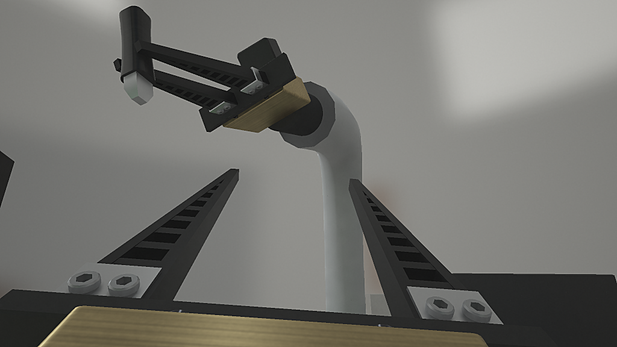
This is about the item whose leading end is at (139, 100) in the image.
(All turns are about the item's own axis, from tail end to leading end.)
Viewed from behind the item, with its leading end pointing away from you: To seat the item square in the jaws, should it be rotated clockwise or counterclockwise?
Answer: clockwise
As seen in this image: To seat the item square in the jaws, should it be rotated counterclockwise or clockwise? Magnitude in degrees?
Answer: counterclockwise, 13°
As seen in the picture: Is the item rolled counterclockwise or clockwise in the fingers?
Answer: clockwise
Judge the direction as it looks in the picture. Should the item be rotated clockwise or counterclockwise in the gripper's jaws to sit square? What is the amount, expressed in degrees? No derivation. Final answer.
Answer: counterclockwise, 13°
